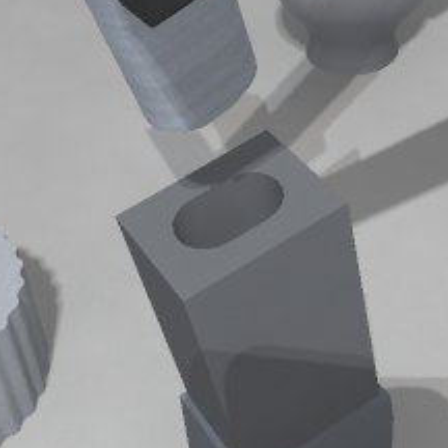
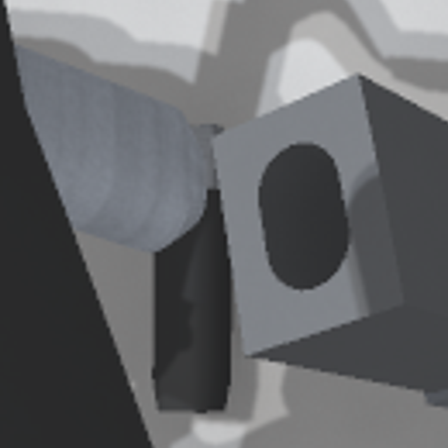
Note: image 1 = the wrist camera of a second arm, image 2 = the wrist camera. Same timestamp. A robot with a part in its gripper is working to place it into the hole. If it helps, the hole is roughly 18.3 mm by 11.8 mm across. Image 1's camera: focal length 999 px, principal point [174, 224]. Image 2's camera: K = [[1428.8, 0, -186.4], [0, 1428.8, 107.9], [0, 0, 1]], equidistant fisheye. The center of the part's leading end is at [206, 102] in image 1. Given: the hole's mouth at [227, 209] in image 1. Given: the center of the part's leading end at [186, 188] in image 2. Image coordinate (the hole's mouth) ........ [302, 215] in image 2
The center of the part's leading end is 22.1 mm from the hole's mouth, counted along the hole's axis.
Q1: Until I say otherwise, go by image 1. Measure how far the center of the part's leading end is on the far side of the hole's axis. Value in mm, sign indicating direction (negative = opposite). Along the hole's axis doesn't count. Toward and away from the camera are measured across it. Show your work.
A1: Image 1: leading end at [206, 102], hole at [227, 209]
Image 2: leading end at [186, 188], hole at [302, 215]
Let g be the gap along the axis, d the offset away from image 1's camera, and s the offset to the right in image 1
s ≈ 1.2 mm
In image 1 it looks 14.9 mm out along the axis: 0.71 g + 0.7 d = 14.9
In image 2 it looks 13.0 mm out along the axis: 0.56 g - 0.8 d - 0.21 s = 13.0
Solving: g = 22.1 mm, d = -1.1 mm
Answer: -1.1
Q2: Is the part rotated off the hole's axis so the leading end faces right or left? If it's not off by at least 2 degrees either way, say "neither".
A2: Right
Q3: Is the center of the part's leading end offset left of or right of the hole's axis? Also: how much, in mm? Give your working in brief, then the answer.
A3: Leading end at [206, 102], hole at [227, 209]
Gap along the axis ≈ 22.1 mm
Pushed straight in, it lands at [237, 212]
Its miss has a component of 8.0 px right
Scale that way ≈ 6.55 px/mm
Offset = 8.0 / 6.55 = 1.2 mm
Answer: Right, 1.2 mm
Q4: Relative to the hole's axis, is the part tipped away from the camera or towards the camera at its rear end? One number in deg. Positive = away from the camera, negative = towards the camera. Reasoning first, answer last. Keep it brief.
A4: Leading end at [206, 102]
10 mm back along its center line: [187, 58]
If it were straight, that would be at [189, 44]
The difference has a component of 10.9 px towards the camera
At about 4.53 px/mm, that's 10.9 / 4.53 = 2.4 mm
Its rear end leans asin(2.4 / 10) = 14° that way, so its leading end points away from the camera
Answer: -14
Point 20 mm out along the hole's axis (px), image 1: [199, 111]
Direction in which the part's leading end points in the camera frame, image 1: [0.26, 0.47, 0.84]
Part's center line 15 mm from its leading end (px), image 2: [77, 149]
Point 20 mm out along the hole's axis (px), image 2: [207, 181]
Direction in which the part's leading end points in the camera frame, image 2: [0.88, 0.30, 0.37]
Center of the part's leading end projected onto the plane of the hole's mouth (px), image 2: [293, 225]
